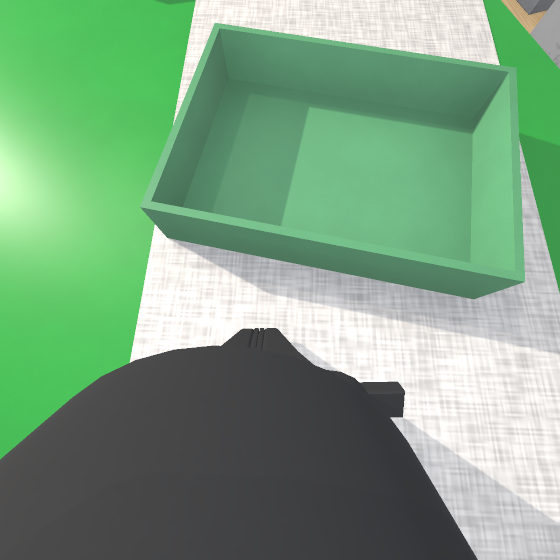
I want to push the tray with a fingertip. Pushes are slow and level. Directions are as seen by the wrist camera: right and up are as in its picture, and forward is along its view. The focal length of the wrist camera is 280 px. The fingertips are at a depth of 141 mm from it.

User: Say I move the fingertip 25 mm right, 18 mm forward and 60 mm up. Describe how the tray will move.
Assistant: It slides along with almost no turn.
